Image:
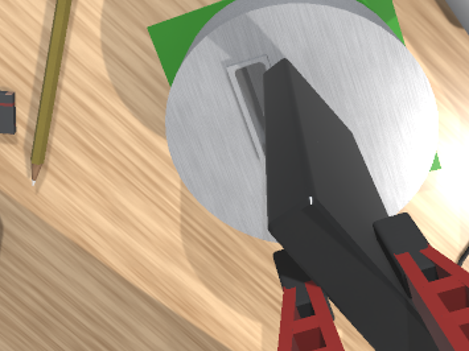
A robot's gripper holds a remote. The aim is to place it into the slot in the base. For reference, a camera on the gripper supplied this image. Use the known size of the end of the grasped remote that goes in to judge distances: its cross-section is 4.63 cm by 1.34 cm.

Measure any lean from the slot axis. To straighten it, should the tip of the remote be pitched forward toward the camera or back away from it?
The tip should be pitched forward toward the camera.
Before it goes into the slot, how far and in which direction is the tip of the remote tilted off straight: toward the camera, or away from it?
3° away from the camera
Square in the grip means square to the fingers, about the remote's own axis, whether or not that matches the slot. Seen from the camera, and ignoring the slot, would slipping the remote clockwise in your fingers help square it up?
Yes
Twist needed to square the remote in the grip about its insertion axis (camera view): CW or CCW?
CW
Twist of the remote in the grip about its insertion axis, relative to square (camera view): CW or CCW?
CCW
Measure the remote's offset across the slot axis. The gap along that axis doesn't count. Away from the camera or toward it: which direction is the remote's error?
Toward the camera.
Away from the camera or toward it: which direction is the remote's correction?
Away from the camera.
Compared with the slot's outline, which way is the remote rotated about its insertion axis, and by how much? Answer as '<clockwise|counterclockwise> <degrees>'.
counterclockwise 22
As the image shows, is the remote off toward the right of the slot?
Yes
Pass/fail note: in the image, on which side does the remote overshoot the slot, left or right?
Right
